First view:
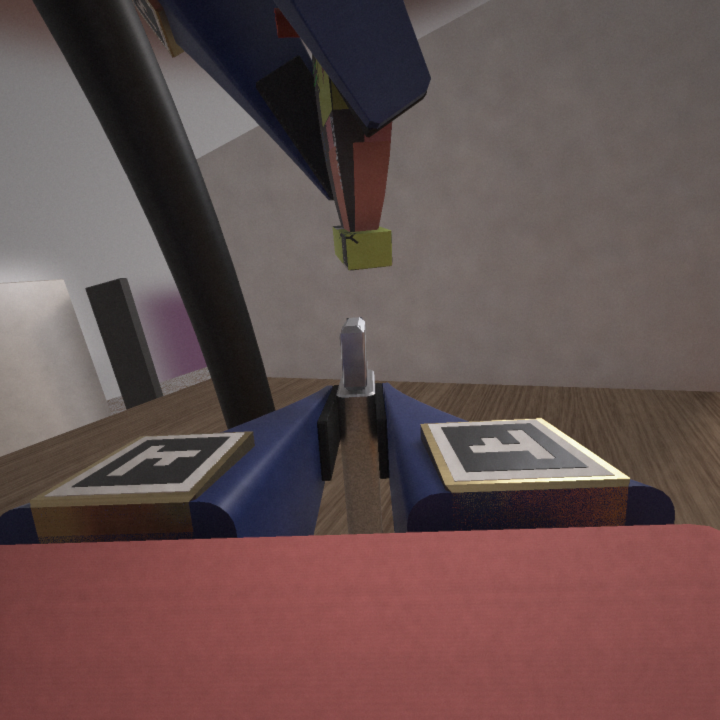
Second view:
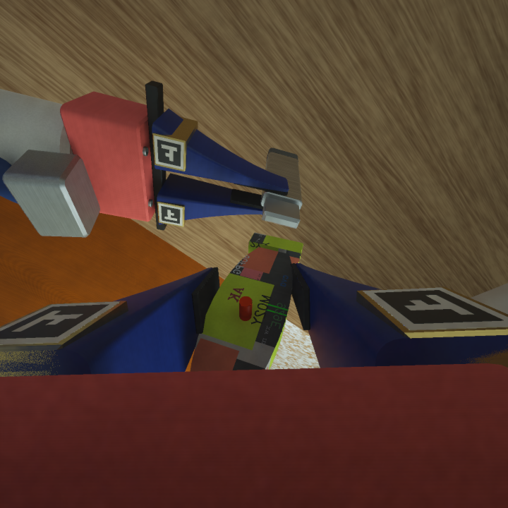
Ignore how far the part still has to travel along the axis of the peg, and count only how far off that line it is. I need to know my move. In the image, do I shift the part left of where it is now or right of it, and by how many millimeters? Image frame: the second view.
Right of it, 1.7 mm
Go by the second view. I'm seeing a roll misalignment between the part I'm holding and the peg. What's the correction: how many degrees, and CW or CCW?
12° CW
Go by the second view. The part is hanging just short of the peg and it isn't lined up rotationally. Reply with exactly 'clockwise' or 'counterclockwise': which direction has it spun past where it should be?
counterclockwise
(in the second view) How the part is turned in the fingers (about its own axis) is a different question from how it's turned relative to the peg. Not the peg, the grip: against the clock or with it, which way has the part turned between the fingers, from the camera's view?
with
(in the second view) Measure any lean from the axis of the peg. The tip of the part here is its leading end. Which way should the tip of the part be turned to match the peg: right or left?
Left
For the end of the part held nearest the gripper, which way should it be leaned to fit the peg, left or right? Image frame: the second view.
right
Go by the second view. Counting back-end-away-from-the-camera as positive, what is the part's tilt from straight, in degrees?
-4 degrees
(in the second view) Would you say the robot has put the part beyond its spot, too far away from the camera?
Yes
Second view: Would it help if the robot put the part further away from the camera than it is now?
No
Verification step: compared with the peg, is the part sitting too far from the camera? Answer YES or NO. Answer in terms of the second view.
YES
